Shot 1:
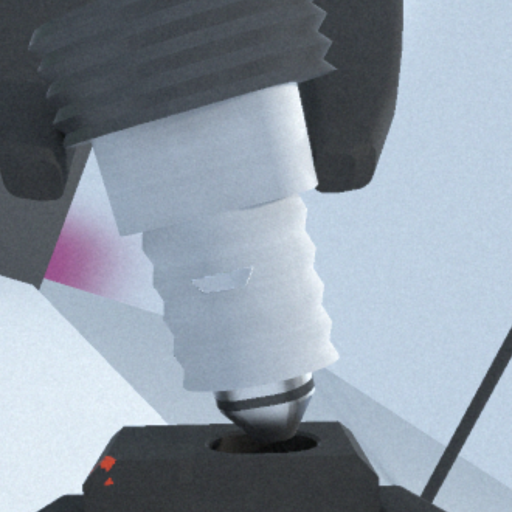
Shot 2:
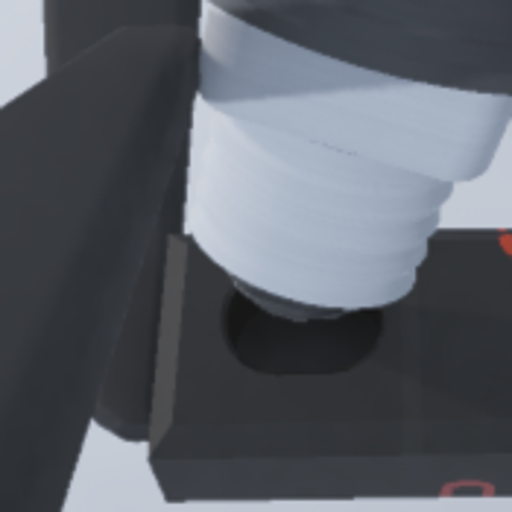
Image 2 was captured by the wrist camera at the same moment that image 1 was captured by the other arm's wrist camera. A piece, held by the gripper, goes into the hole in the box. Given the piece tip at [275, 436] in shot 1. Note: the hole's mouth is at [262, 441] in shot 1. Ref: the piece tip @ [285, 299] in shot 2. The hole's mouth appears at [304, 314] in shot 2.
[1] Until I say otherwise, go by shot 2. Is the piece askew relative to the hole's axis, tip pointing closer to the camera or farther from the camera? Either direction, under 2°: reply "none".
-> closer

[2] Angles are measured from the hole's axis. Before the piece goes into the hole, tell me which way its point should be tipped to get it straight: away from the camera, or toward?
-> Away

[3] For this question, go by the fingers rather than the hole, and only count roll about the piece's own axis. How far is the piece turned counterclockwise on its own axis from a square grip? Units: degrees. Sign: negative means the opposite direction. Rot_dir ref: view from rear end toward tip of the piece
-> -12

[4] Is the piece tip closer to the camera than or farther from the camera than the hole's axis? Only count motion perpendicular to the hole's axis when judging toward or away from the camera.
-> farther

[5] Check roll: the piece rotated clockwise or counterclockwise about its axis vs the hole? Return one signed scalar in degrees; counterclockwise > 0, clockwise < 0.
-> -13

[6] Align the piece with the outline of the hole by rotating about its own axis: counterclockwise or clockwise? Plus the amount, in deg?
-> 13° counterclockwise

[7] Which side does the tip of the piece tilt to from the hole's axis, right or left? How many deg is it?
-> 14° left

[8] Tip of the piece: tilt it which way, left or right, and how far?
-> 14° to the right
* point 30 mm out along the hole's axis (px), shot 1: [259, 227]
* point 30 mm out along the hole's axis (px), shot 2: [283, 168]
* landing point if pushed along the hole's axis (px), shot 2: [286, 303]
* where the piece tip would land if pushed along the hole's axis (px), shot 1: [276, 442]
